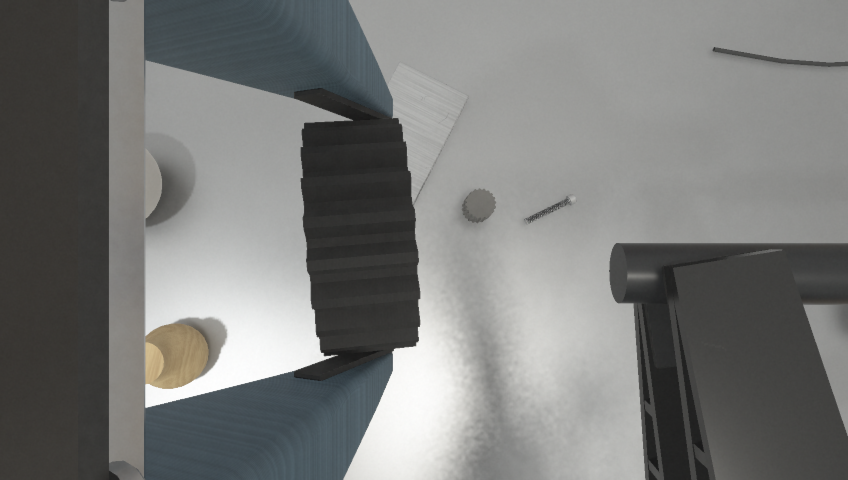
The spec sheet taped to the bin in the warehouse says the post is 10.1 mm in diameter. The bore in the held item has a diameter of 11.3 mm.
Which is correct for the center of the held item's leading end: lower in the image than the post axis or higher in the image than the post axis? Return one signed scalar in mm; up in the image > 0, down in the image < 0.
6.9

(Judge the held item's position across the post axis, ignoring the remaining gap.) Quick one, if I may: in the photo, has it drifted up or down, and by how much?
Up, 6.9 mm

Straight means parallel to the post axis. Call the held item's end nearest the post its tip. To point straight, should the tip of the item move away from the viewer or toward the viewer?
toward

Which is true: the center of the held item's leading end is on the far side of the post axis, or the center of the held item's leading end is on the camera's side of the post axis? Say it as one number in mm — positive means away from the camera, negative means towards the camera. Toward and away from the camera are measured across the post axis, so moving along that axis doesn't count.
2.9

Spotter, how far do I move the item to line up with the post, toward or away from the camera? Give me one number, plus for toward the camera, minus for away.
+2.9 mm

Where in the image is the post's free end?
(617, 273)

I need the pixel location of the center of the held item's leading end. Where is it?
(404, 232)

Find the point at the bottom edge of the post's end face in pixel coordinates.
(618, 303)

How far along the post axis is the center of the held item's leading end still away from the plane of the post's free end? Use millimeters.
36.0 mm

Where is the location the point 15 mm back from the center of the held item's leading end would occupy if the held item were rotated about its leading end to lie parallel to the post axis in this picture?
(321, 232)

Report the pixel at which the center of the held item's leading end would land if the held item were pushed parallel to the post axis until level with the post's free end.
(612, 232)
